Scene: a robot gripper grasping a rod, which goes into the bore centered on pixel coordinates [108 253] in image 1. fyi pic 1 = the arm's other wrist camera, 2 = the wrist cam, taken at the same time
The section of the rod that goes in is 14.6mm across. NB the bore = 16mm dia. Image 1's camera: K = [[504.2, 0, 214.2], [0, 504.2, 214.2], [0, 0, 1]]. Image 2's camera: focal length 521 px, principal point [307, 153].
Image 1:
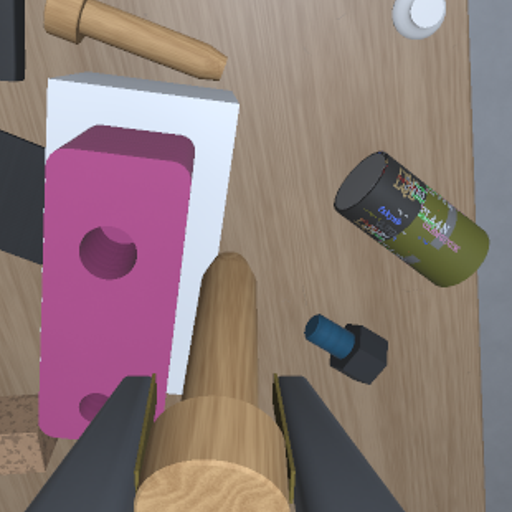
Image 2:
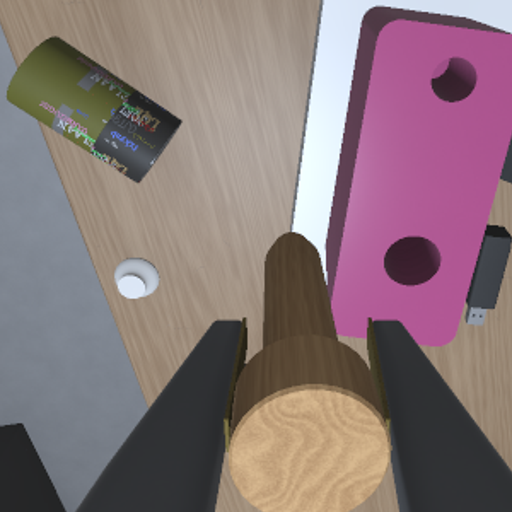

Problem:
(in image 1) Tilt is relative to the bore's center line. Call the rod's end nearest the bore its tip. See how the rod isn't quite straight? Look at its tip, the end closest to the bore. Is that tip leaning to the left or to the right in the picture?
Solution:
Right
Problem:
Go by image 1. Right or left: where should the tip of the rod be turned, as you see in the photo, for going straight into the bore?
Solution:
left
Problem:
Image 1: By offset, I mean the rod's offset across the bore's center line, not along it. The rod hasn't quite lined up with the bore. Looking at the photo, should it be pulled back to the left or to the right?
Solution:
It should be pulled back to the left.
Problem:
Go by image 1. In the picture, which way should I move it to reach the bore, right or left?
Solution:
left
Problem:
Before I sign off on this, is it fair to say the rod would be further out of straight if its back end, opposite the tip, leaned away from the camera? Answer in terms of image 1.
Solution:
Yes
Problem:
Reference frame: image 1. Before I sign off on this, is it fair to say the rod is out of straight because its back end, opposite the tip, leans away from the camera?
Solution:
Yes
